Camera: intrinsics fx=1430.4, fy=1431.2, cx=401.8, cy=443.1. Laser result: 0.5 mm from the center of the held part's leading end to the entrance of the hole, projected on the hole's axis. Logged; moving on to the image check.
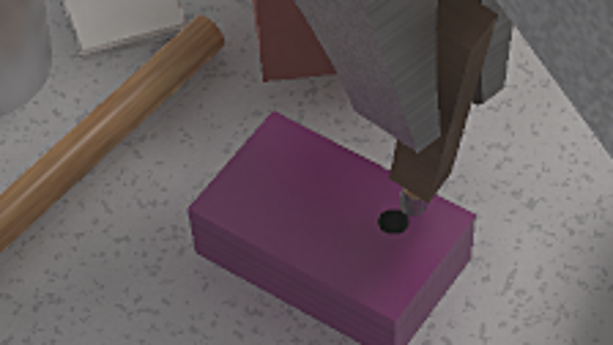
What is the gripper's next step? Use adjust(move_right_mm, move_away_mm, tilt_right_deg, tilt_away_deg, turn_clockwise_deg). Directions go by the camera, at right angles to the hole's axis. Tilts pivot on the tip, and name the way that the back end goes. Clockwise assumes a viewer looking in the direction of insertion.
adjust(-2.9, -2.7, -5, 10, 0)
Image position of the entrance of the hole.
(393, 221)
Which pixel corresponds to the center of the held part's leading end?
(412, 206)
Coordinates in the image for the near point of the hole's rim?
(393, 234)
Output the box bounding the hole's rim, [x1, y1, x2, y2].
[377, 209, 409, 234]
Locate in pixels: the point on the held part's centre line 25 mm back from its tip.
(433, 124)
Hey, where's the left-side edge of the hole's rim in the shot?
(377, 221)
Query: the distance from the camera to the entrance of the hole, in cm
22.7 cm
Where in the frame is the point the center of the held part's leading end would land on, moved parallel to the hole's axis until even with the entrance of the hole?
(412, 208)
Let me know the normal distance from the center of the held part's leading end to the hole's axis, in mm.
4
